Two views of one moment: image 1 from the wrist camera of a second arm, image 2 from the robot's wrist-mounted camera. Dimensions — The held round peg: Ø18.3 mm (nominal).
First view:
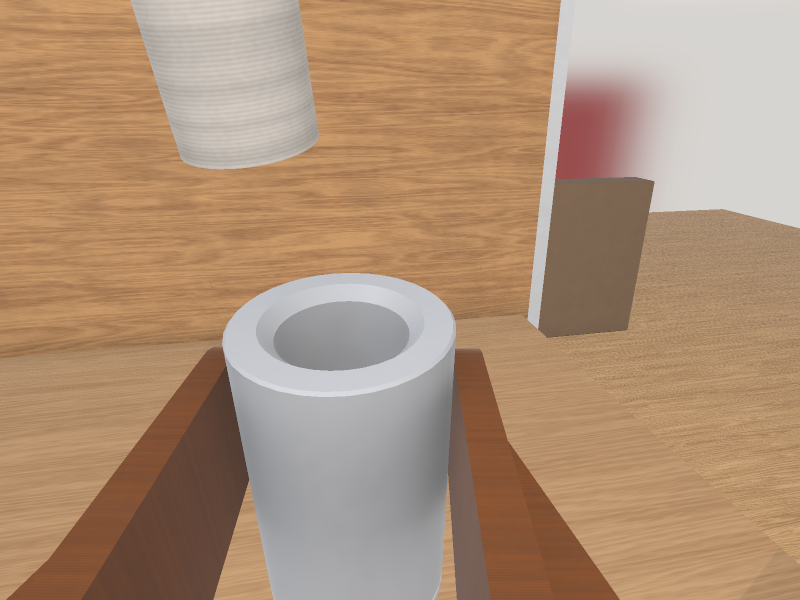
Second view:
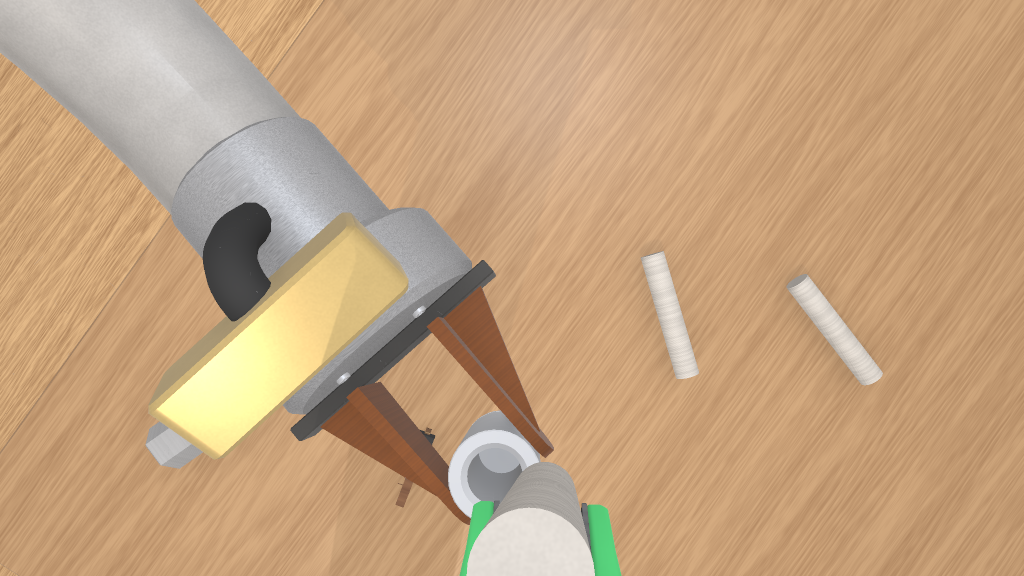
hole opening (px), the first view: (341, 321)
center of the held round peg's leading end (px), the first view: (250, 143)
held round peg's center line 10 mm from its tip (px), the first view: (232, 62)
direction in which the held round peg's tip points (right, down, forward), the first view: [0.06, 0.81, 0.59]
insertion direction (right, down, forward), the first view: [0.00, 0.88, 0.48]
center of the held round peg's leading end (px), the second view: (544, 493)
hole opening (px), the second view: (494, 477)
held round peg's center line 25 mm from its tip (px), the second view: (542, 505)
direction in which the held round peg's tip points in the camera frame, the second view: [0.07, 0.20, 0.98]
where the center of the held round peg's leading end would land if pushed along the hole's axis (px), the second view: (543, 477)
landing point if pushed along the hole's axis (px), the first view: (270, 285)
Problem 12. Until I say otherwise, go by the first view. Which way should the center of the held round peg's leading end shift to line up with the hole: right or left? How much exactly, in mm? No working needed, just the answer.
9.5 mm right
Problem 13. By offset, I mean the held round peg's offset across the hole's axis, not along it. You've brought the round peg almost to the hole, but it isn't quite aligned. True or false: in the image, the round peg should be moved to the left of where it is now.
False
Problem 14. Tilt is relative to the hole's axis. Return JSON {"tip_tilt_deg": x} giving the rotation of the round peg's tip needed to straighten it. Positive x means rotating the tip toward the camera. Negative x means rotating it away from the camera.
{"tip_tilt_deg": 7}
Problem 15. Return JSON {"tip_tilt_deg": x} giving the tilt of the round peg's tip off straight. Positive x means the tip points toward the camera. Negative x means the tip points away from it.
{"tip_tilt_deg": -7}
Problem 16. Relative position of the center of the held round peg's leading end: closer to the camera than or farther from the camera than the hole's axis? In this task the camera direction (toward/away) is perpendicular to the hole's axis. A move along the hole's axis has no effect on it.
farther
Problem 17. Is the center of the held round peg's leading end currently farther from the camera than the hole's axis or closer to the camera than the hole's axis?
farther
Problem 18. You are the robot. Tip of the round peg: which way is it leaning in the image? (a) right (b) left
a
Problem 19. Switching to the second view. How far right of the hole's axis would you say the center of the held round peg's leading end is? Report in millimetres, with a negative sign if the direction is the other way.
16.1
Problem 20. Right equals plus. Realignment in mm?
-16.1 mm
